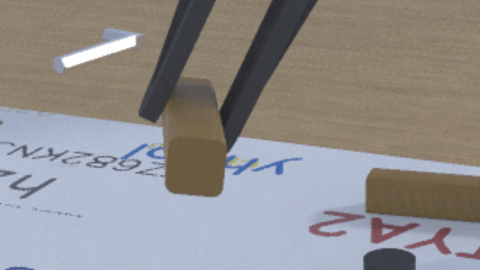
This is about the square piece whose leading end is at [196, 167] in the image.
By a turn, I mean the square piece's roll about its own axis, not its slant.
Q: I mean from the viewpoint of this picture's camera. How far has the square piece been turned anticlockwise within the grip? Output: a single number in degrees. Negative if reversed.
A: 20
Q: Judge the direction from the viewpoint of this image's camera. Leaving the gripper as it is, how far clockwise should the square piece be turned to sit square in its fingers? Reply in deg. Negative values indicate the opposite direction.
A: 20
